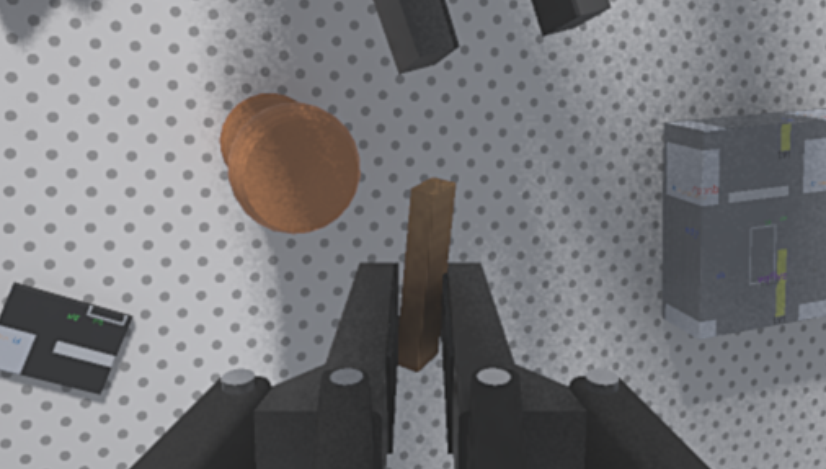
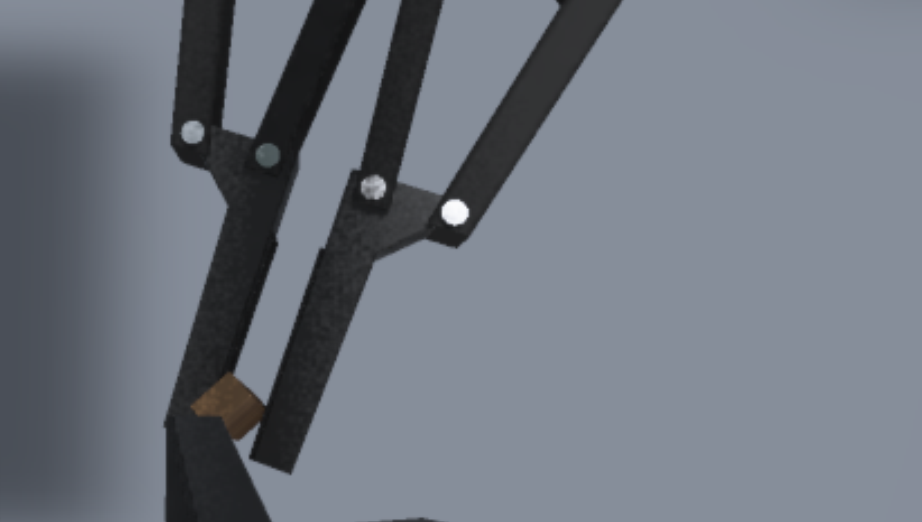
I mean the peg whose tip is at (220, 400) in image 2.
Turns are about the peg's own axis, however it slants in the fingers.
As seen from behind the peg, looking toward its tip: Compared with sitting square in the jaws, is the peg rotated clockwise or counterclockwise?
Counterclockwise
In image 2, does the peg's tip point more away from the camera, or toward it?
Toward
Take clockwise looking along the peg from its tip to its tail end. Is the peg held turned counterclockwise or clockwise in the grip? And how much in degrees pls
Clockwise, 29 degrees
